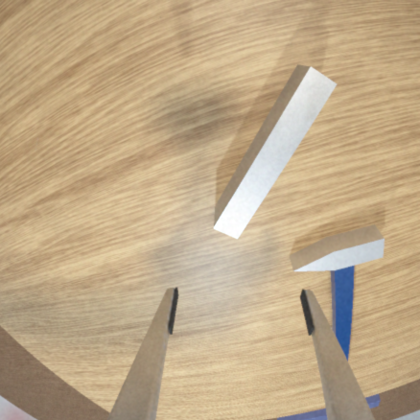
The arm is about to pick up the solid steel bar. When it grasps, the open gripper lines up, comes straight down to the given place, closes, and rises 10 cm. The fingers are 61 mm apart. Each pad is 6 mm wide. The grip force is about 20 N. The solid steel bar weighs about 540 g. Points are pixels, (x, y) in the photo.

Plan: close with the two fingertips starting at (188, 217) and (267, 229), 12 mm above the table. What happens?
It slips out as the fingers close.
